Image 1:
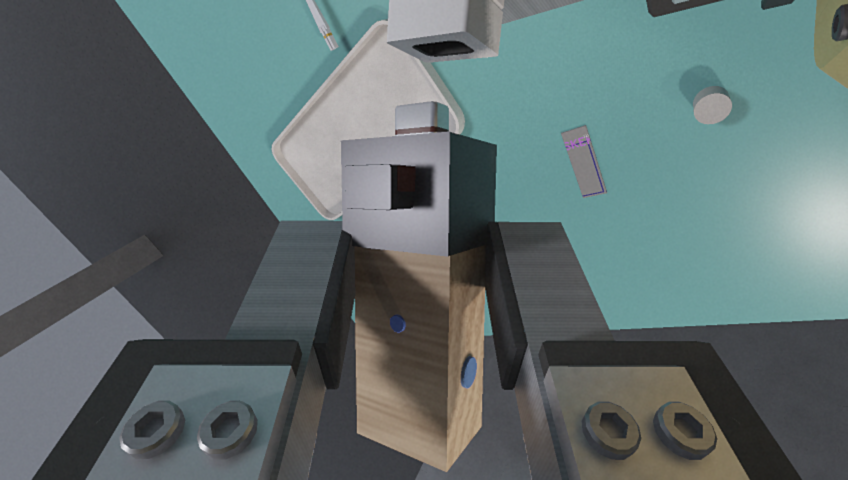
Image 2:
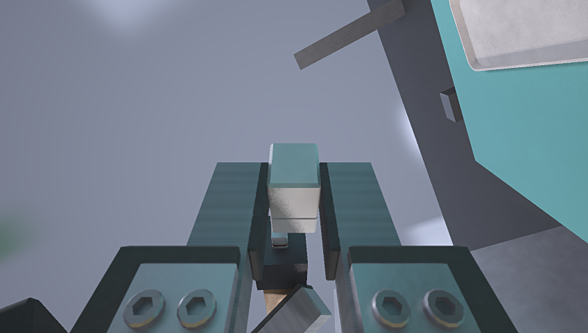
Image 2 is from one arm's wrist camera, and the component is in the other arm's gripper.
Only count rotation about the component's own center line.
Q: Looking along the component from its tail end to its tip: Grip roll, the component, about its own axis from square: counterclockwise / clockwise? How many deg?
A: 32° counterclockwise
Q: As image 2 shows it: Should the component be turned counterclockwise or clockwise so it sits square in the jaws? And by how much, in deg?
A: 32° counterclockwise
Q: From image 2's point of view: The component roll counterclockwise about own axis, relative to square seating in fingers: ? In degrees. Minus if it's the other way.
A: -32
